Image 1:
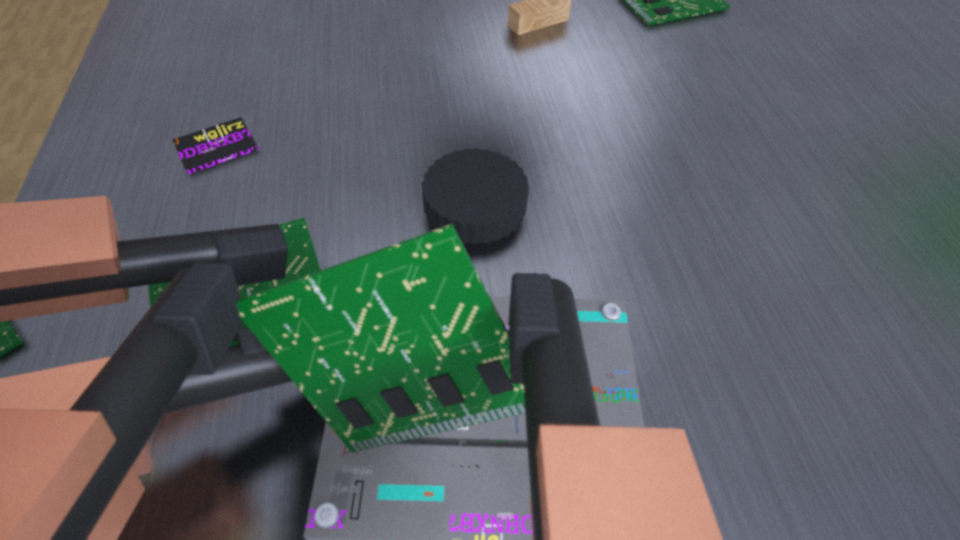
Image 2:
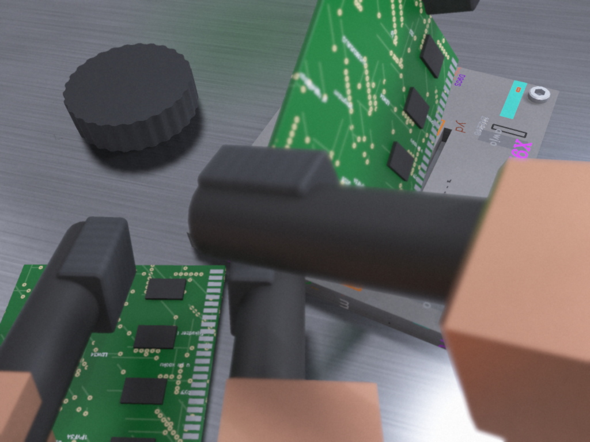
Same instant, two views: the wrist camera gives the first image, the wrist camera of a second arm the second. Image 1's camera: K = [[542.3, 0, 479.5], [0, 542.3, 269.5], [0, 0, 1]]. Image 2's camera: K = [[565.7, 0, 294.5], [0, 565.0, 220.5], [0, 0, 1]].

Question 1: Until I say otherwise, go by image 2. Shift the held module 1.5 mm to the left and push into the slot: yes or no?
No. Tilt the held module's upper end 26 degrees to the right and 22 degrees further from the camera, pivoting on its lower end. Then make that move, and push it straight in.
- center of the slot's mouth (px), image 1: (445, 442)
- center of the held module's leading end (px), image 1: (443, 430)
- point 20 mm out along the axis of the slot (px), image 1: (443, 417)
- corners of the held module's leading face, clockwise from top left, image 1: (356, 448), (542, 405), (542, 409), (354, 452)
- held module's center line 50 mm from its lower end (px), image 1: (351, 293)
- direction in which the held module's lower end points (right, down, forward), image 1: [0.40, 0.78, 0.47]
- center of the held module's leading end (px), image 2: (426, 163)
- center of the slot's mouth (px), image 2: (414, 197)
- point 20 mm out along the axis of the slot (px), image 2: (422, 147)
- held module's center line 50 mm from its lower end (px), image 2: (328, 63)
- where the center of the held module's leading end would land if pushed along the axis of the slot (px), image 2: (420, 199)
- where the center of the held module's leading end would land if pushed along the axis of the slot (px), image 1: (445, 447)
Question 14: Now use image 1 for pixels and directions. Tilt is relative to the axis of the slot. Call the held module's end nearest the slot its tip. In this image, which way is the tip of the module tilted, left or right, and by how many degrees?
Right, 22 degrees
